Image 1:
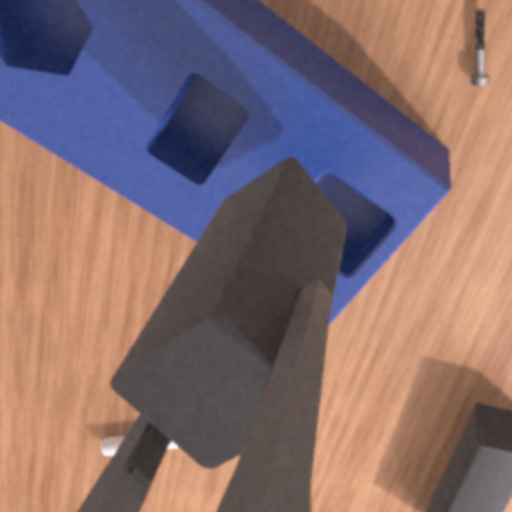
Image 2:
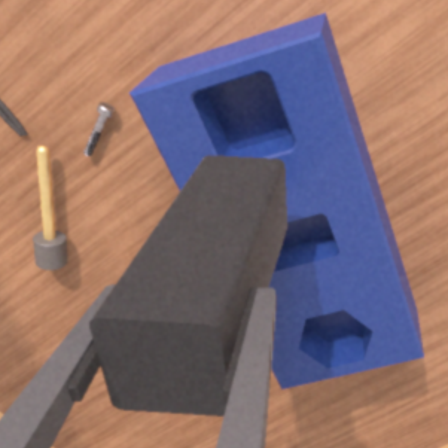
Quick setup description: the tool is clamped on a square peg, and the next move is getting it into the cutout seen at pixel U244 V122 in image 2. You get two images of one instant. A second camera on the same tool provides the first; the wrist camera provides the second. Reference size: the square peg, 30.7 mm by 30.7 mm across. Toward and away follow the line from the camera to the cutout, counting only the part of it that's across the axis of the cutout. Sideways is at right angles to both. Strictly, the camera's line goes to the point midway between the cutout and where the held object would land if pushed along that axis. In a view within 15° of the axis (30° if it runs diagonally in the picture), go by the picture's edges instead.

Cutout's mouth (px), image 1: (337, 227)
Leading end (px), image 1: (285, 215)
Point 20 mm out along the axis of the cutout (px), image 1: (330, 253)
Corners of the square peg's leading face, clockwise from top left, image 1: (218, 203), (292, 153), (350, 227), (278, 271)
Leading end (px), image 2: (246, 194)
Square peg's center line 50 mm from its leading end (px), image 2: (211, 268)
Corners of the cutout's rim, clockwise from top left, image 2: (189, 95), (267, 70), (297, 148), (223, 169)
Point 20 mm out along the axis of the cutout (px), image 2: (235, 140)
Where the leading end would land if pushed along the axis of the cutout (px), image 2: (254, 170)
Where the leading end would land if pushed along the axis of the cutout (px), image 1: (297, 188)
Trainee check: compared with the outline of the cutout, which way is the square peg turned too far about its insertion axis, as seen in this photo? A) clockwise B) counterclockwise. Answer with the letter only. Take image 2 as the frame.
A
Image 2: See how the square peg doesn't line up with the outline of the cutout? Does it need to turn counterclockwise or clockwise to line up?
counterclockwise
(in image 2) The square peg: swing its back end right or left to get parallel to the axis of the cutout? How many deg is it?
Right, 3°
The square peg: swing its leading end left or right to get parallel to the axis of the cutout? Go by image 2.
Left
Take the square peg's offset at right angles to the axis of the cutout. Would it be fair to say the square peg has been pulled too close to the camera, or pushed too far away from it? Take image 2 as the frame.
pushed
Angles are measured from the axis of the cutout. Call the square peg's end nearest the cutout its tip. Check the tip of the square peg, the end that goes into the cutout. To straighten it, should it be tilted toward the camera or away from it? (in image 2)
Away from it
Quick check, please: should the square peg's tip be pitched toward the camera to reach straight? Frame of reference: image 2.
No
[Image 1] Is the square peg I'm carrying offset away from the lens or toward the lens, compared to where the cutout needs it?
It's offset toward the lens.
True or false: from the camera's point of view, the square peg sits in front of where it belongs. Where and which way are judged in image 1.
True
